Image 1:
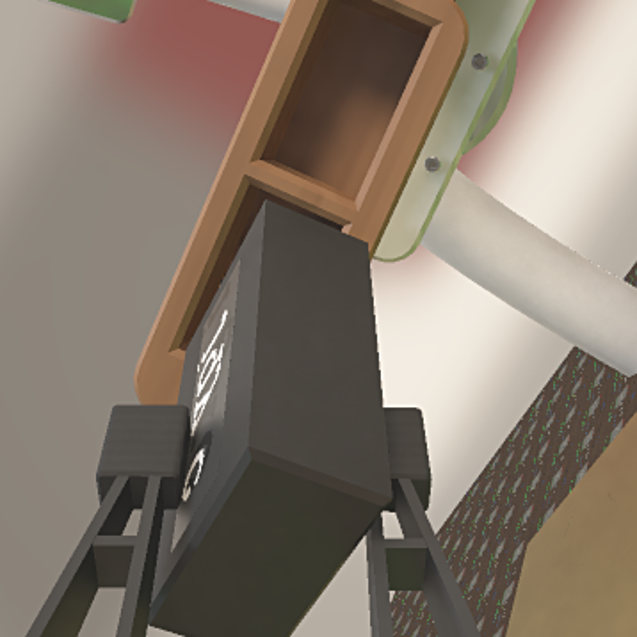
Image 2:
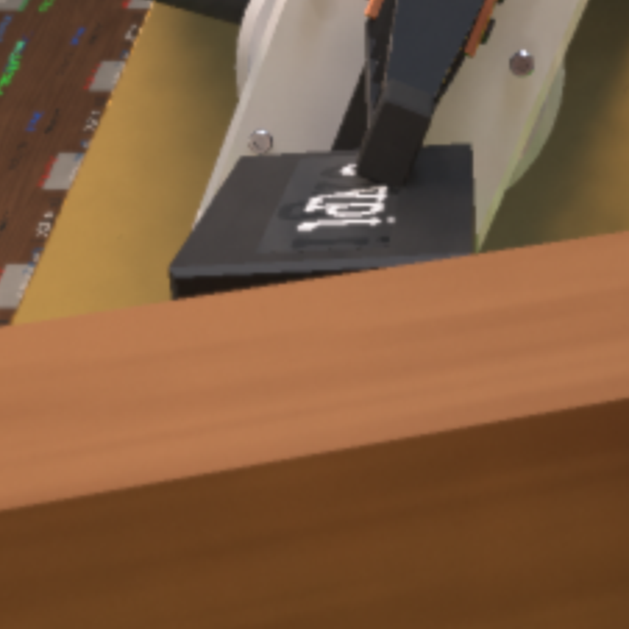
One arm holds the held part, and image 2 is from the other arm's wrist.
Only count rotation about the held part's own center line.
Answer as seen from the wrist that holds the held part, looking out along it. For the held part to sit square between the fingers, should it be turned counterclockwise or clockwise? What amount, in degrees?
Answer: 25° counterclockwise

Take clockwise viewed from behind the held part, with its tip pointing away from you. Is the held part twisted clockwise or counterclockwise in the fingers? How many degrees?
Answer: 25° clockwise
